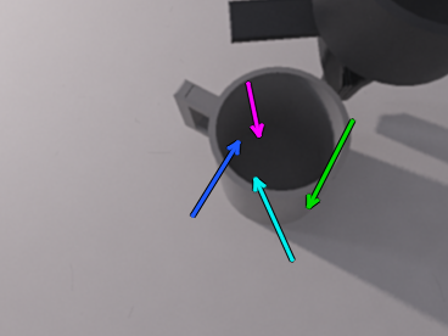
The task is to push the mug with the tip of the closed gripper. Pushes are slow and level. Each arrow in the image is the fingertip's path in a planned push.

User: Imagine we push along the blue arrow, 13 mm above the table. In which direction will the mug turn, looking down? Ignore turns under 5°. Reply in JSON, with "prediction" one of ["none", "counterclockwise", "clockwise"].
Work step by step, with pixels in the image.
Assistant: The push goes from [192, 215] to [238, 142].
In the image, it goes mostly up.
The center of mass is at [266, 151]. Projected to the push's height, it's at [265, 161].
The push's line passes left of the center of mass.
Pushing up, left of the center of mass, turns it clockwise.
Answer: {"prediction": "clockwise"}
